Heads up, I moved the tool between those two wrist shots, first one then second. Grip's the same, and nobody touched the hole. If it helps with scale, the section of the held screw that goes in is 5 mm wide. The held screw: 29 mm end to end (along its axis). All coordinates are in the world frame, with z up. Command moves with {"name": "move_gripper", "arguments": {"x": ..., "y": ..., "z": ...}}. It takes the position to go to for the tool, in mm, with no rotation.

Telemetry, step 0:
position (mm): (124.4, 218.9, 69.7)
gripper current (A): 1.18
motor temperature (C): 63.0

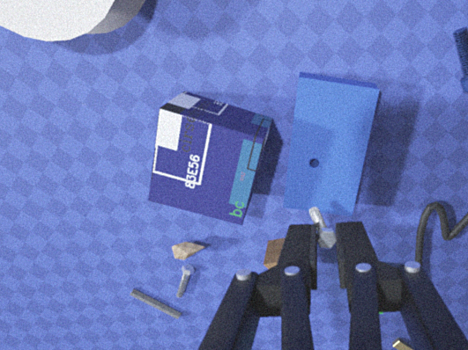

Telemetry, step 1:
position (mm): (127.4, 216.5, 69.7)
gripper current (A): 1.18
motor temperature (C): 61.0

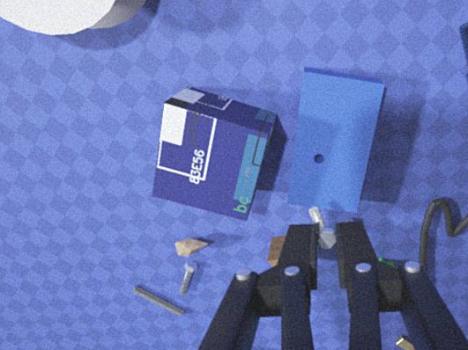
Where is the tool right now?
(127.4, 216.5, 69.7)
